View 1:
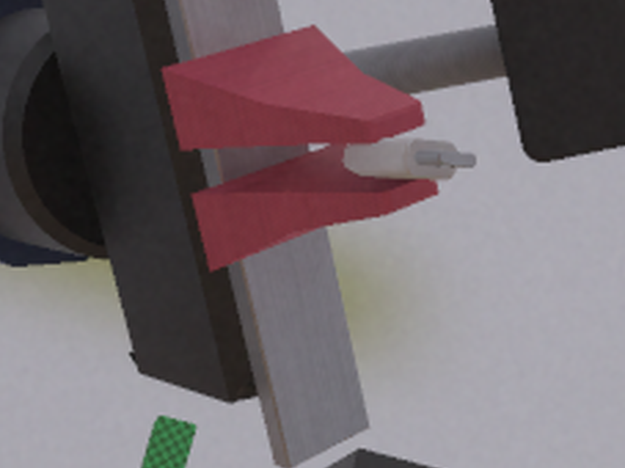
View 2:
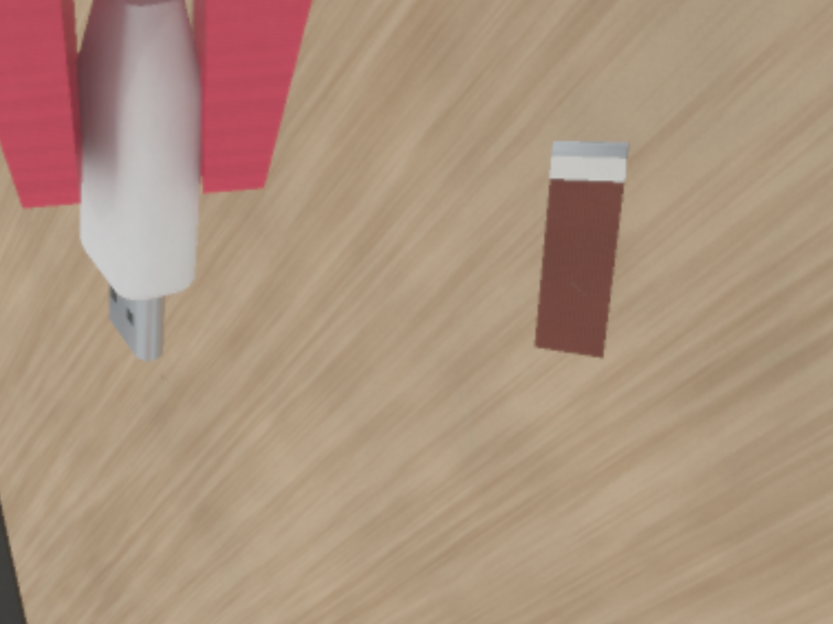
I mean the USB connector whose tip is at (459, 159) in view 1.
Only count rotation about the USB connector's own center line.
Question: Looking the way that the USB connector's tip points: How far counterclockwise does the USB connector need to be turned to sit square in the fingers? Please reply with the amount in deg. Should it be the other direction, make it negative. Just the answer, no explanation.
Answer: -21
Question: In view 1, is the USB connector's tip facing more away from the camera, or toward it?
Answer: toward
